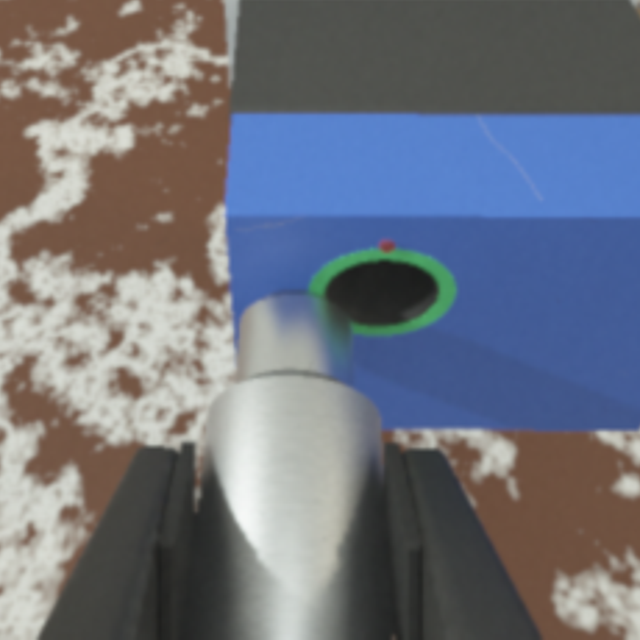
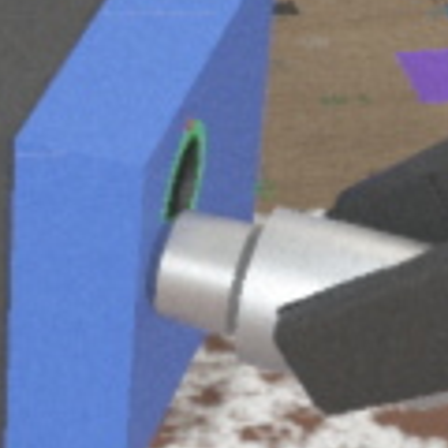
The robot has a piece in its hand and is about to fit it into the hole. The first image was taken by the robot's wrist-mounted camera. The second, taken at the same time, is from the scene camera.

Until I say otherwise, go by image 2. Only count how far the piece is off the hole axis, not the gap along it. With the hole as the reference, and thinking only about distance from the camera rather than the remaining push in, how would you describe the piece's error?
Closer to the camera than the target
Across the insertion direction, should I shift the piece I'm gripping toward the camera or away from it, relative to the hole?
I should shift it away from the camera.
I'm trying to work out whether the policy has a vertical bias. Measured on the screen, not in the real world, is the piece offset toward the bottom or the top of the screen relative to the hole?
Bottom
